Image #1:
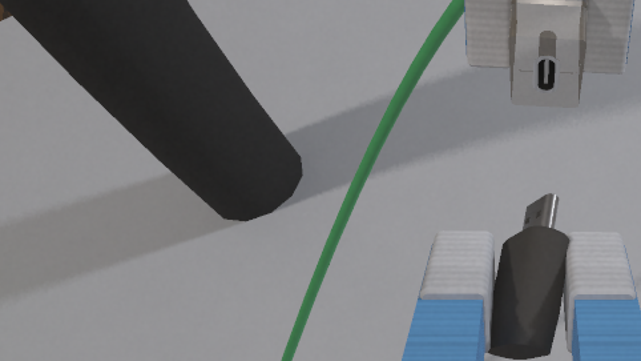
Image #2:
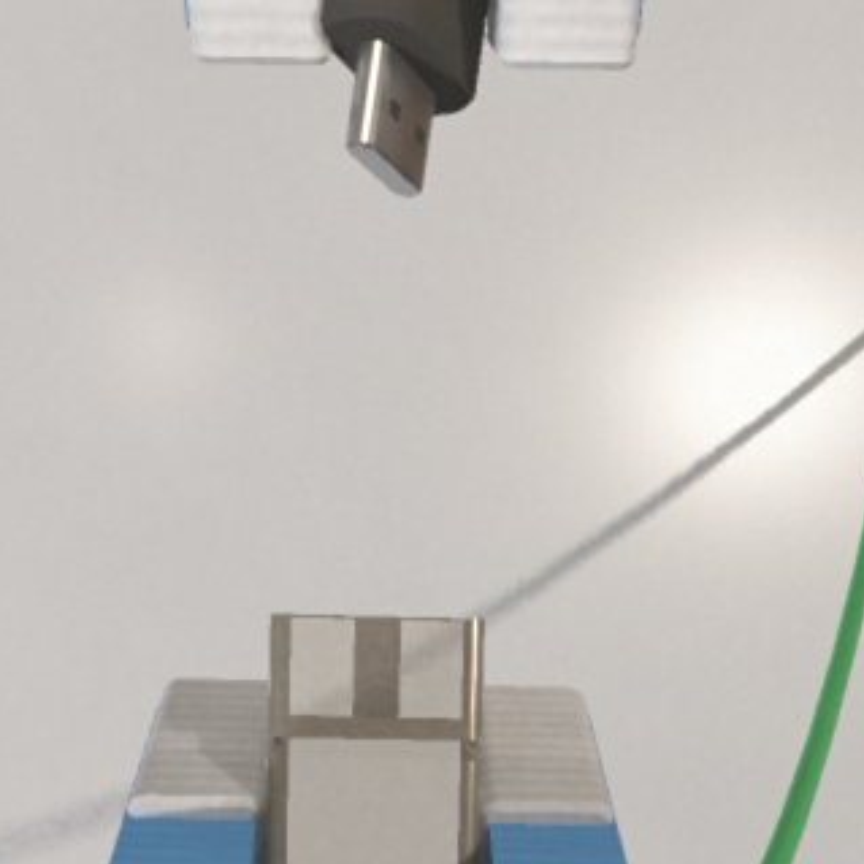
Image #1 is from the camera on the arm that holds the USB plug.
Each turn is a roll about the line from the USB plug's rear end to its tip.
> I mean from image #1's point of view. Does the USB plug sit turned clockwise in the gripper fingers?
Yes
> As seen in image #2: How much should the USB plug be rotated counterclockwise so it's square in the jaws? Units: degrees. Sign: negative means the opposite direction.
-29.4
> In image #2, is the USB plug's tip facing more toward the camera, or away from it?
Toward
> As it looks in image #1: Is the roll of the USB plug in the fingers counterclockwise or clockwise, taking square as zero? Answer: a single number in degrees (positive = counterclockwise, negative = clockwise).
-29.4
